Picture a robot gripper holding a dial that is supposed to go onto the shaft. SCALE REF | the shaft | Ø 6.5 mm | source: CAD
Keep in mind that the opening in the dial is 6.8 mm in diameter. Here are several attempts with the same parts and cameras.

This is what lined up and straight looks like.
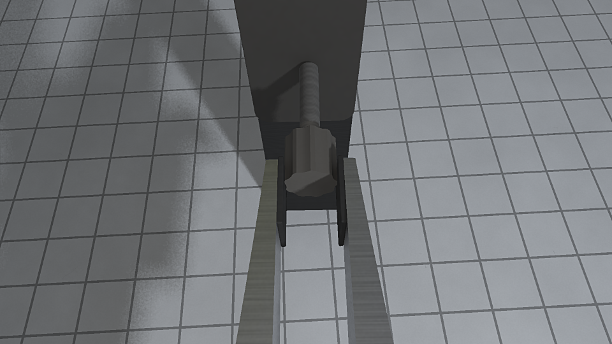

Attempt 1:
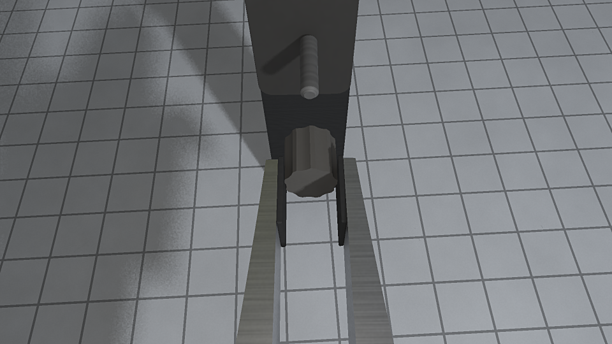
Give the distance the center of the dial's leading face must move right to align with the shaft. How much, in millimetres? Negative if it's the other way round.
+0.2
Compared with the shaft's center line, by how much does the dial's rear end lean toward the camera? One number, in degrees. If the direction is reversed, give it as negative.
+4
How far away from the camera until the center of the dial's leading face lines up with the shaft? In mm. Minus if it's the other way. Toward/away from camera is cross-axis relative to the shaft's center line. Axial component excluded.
+4.5

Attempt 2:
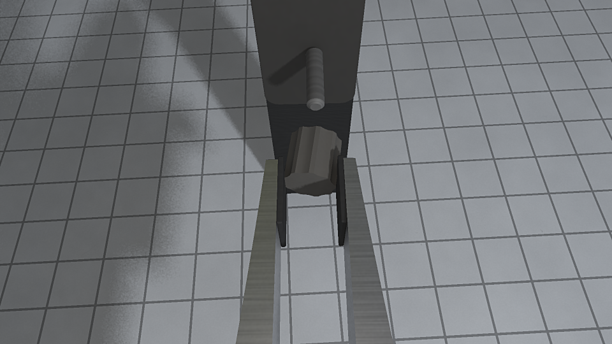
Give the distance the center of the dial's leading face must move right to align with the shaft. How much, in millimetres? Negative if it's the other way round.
+0.1
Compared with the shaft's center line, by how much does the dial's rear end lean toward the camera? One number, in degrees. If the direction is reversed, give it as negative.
-4
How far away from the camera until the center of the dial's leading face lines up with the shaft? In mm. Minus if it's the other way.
+11.6

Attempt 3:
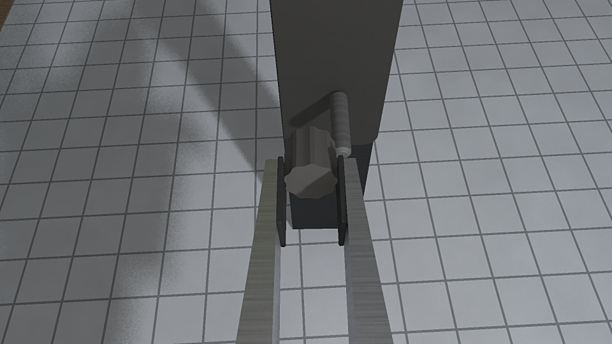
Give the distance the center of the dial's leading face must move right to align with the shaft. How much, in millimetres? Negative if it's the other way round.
+10.4
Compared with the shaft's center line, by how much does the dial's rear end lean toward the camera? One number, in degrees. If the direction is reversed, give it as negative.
+9
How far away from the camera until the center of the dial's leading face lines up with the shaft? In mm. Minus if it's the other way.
+11.2

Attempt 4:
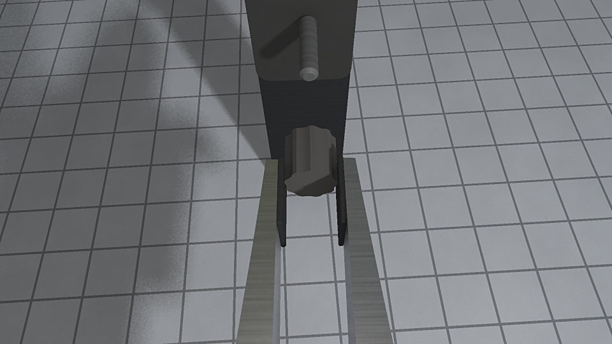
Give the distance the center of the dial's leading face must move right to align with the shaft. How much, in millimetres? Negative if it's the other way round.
+0.2
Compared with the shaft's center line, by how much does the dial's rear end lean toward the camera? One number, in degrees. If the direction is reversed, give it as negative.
0
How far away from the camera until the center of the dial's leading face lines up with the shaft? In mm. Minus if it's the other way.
-2.4

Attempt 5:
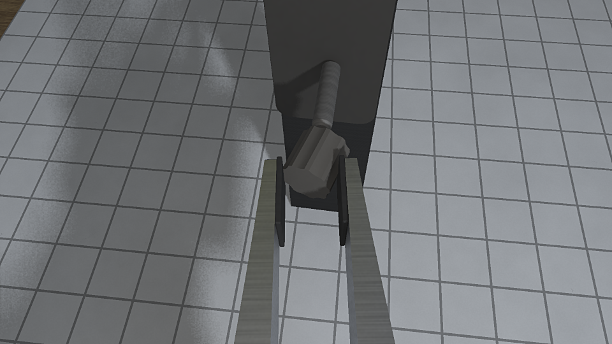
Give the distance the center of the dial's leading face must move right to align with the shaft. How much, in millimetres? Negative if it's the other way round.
-2.2
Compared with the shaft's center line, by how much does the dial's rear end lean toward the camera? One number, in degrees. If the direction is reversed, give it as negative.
-1
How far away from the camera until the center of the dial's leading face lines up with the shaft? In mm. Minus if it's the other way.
-0.2

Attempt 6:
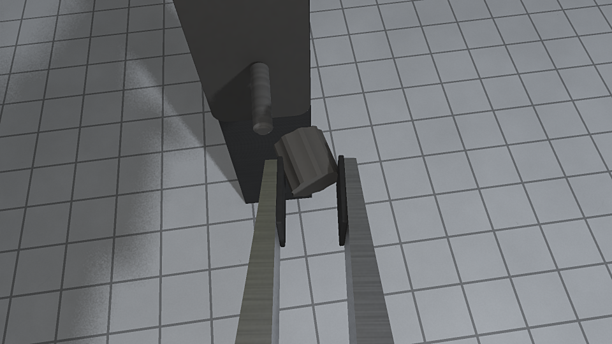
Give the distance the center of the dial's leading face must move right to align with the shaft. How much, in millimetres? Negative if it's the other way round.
-10.5
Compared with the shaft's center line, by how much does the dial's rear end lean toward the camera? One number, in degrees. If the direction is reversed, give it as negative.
-8
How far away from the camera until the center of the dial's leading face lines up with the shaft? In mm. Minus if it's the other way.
+4.3

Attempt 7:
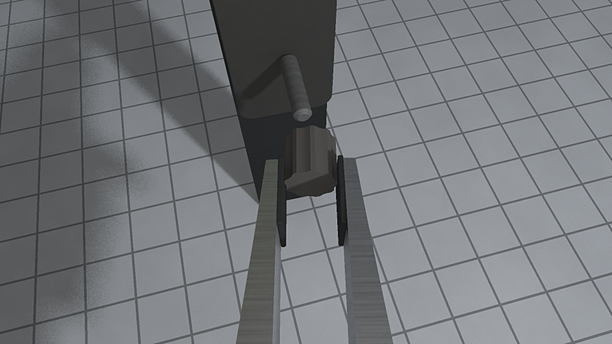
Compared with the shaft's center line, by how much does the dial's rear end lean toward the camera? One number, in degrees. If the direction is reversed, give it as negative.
+3
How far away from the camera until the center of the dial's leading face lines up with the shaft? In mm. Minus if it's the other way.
+5.5
